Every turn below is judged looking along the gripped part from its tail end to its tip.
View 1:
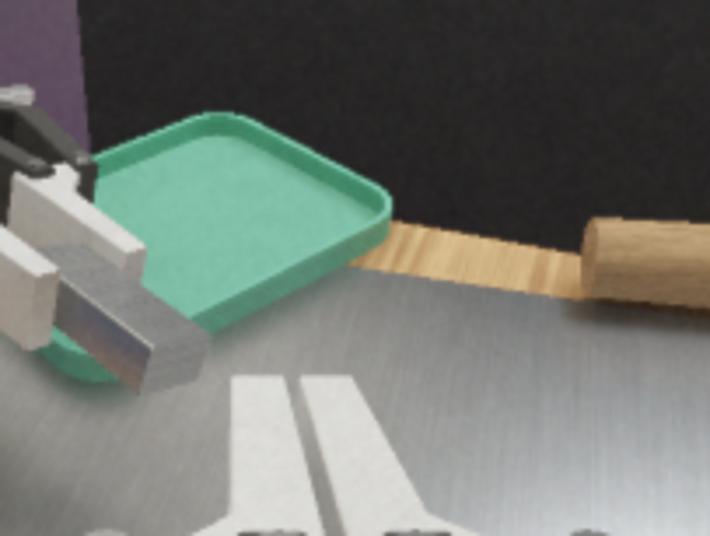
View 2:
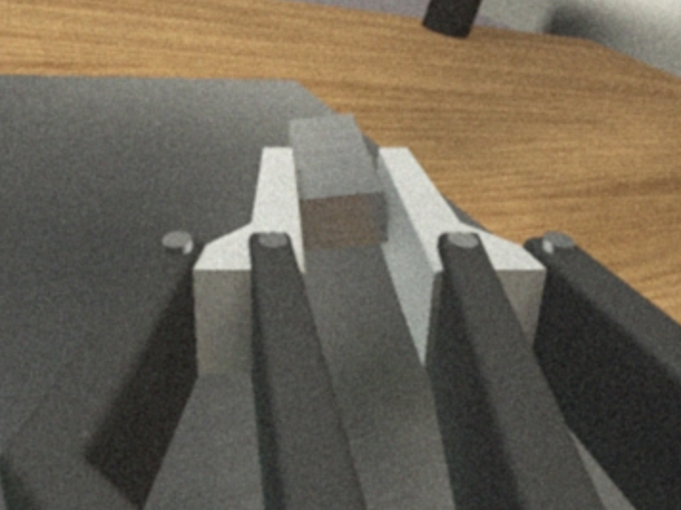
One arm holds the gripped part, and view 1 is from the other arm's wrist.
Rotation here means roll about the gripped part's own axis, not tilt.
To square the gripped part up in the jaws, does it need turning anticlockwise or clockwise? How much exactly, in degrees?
6° clockwise

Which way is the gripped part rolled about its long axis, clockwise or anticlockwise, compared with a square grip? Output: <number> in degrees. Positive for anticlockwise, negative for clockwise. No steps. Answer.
6
